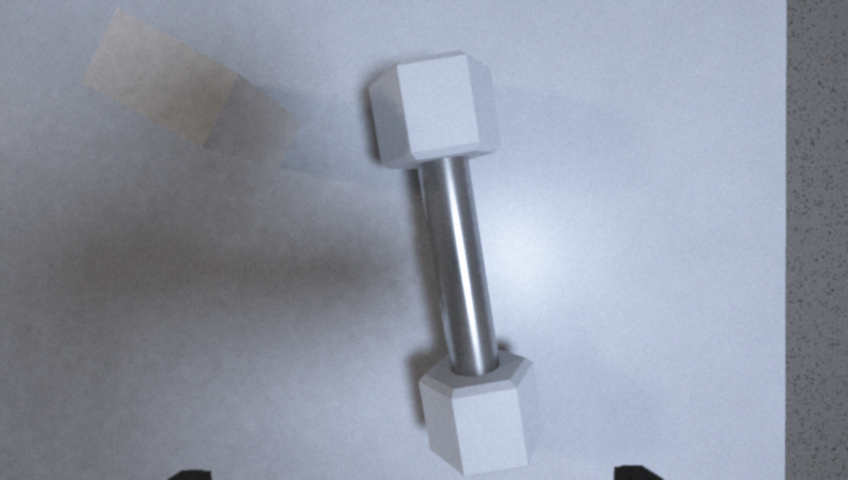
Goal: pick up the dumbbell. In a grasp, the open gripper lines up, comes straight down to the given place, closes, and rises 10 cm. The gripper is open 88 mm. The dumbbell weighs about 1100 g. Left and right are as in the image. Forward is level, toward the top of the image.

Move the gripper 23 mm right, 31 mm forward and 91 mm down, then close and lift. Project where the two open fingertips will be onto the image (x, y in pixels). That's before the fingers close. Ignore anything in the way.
[364, 273] and [570, 273]

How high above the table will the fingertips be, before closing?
46 mm

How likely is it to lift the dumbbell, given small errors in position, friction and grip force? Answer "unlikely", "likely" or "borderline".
unlikely
